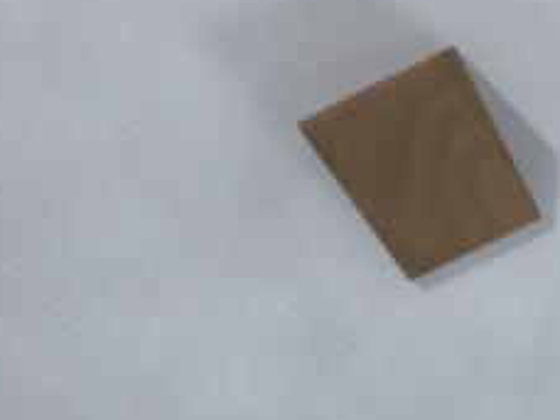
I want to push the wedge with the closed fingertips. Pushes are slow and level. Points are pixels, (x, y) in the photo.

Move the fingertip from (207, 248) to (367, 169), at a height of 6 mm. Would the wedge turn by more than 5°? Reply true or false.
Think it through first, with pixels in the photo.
In the photo, it goes mostly right.
The center of mass is at (415, 147).
The push's line passes through the center of mass.
Pushing right, through the center of mass, slides it with almost no turn.
Answer: false
